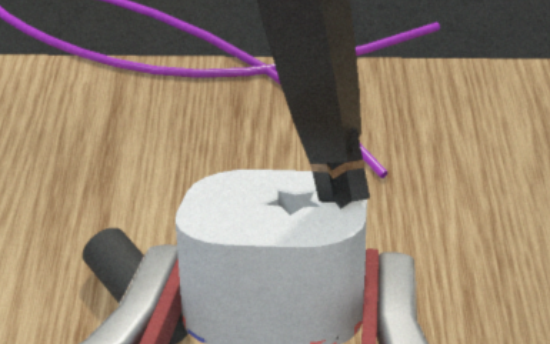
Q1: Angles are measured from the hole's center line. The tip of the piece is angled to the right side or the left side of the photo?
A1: It is angled to the right side.

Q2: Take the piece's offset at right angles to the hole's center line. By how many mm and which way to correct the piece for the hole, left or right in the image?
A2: 7.3 mm left

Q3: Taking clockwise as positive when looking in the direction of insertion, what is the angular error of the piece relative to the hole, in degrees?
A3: 10°
